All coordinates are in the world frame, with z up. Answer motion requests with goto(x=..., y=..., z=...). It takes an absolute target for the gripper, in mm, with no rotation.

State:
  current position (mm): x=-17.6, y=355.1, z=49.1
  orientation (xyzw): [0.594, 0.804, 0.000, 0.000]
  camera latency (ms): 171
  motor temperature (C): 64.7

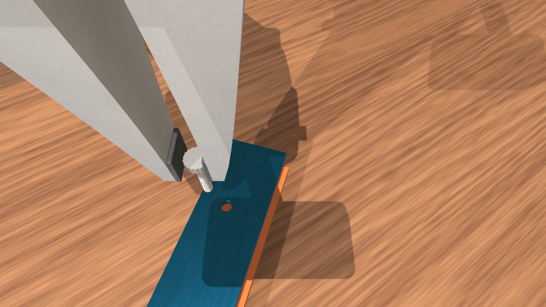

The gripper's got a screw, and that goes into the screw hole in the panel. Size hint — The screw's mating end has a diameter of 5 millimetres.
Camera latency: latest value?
171 ms
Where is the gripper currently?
x=-17.6, y=355.1, z=49.1
